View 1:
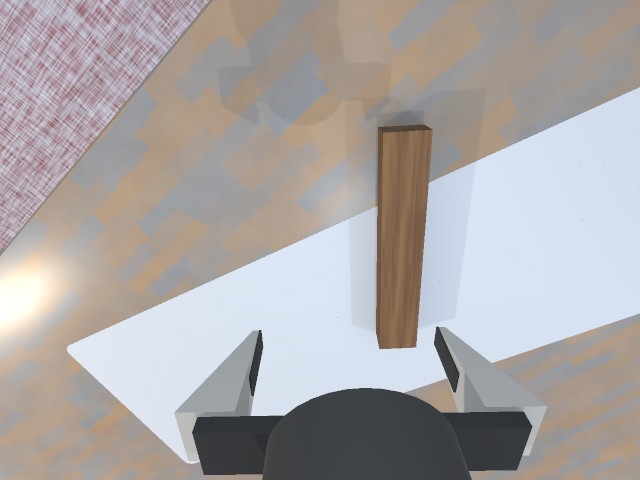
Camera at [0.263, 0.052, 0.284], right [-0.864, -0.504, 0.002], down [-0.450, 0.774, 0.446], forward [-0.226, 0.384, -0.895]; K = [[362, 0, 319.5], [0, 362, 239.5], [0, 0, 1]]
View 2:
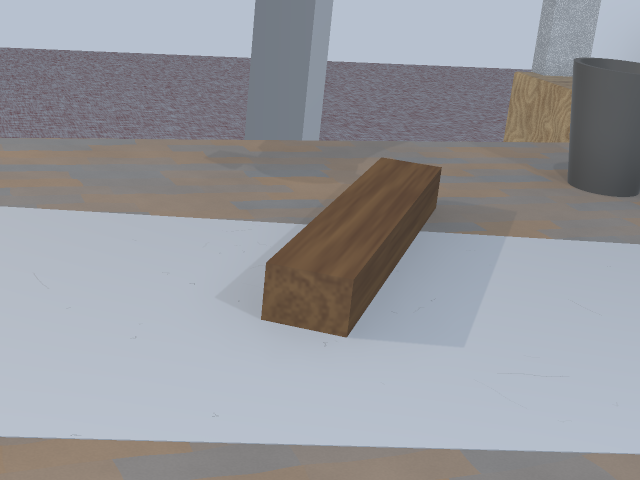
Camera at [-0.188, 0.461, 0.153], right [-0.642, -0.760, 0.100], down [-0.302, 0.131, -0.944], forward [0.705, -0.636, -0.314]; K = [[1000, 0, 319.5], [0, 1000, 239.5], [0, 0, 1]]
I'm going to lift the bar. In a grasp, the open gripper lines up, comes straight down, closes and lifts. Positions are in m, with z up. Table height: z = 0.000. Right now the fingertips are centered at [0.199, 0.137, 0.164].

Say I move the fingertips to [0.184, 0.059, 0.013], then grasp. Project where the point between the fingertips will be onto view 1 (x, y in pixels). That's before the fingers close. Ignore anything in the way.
[408, 129]

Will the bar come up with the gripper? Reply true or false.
true

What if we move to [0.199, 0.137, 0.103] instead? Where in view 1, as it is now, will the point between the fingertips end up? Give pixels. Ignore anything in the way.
[340, 264]

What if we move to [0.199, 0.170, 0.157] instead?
[311, 372]
